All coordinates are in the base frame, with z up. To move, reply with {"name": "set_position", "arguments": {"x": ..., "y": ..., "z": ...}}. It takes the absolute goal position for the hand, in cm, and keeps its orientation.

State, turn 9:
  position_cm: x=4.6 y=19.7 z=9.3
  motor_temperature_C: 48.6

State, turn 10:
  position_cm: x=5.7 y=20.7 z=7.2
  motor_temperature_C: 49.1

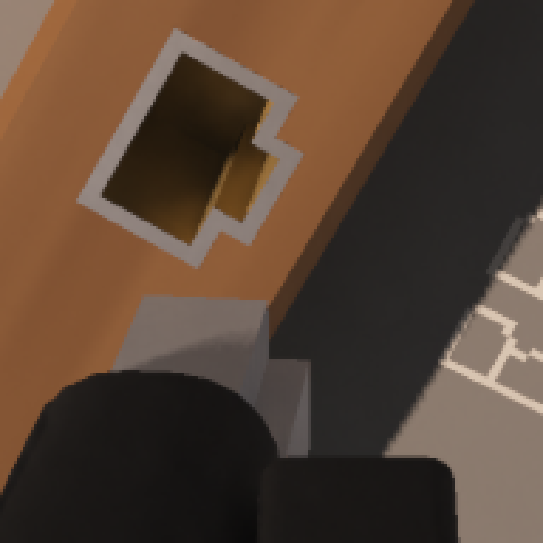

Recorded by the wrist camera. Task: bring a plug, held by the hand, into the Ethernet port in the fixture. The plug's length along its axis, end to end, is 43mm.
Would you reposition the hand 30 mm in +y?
{"name": "set_position", "arguments": {"x": 5.7, "y": 23.7, "z": 7.2}}

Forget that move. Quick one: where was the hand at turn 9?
x=4.6 y=19.7 z=9.3

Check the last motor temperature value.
49.1 C

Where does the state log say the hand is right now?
x=5.7 y=20.7 z=7.2
